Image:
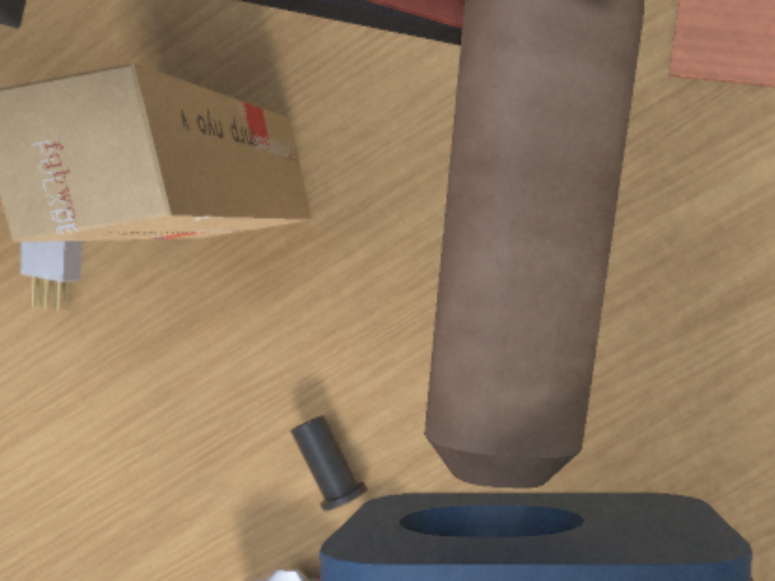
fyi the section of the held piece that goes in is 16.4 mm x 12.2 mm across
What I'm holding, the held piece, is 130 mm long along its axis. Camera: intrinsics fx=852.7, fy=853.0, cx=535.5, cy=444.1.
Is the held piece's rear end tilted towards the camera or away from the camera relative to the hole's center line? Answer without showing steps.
Towards
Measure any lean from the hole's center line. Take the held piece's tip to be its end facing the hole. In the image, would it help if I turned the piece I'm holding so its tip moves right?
Yes
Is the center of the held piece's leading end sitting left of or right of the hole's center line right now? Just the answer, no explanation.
Right
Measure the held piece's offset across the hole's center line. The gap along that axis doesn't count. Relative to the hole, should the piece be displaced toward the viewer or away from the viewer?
Away from the viewer
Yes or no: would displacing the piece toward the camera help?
No
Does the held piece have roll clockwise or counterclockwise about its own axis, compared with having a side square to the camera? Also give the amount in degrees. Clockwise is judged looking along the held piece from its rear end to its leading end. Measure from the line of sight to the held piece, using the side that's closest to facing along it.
15° counterclockwise
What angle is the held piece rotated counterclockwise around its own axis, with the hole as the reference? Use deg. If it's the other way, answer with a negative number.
15
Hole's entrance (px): x=492, y=519
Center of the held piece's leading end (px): x=499, y=476
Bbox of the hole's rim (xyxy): [399, 505, 583, 536]
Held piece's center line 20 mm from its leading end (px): x=522, y=281
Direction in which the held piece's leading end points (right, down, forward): [-0.12, 0.96, 0.25]
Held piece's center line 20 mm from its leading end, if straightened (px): x=498, y=280
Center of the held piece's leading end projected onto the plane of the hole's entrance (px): x=499, y=526
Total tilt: 10°
